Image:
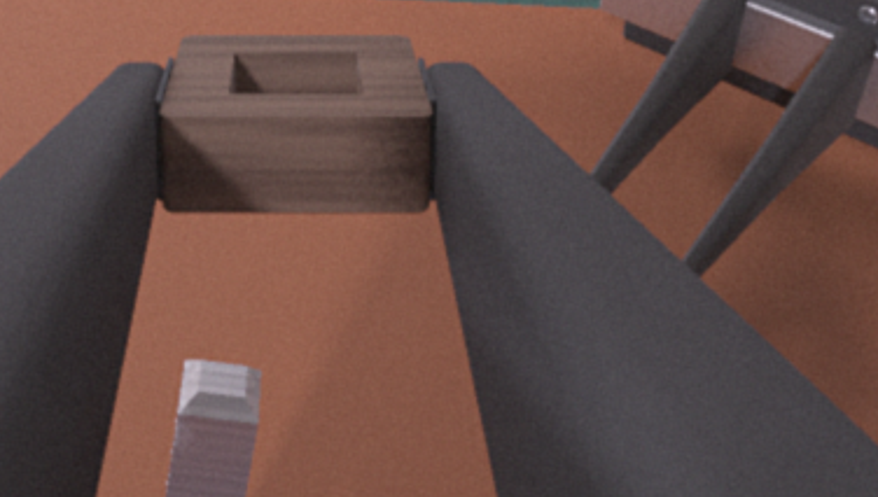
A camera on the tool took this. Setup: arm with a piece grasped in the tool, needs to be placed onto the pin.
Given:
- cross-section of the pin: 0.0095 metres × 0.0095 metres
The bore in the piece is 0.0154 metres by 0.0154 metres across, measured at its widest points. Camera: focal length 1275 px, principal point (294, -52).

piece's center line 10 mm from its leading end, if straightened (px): (308, 88)
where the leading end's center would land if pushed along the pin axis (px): (266, 330)
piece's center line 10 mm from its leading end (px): (295, 83)
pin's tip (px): (223, 378)
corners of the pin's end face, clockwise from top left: (201, 360), (247, 366), (245, 397), (197, 391)

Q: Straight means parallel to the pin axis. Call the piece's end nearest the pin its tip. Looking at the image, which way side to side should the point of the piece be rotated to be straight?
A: Left
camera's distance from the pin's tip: 16.2 cm
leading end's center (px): (295, 161)

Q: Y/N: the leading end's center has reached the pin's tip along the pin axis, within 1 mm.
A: no

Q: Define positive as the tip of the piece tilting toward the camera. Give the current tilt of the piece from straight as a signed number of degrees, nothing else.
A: 6

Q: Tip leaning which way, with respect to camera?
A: Toward the camera.

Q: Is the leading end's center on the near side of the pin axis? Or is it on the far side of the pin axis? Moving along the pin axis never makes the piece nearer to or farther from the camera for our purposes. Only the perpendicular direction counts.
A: far side

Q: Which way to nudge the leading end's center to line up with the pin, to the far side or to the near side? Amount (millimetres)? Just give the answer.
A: 10.6 mm to the near side
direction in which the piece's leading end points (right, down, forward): [0.00, 0.97, 0.23]
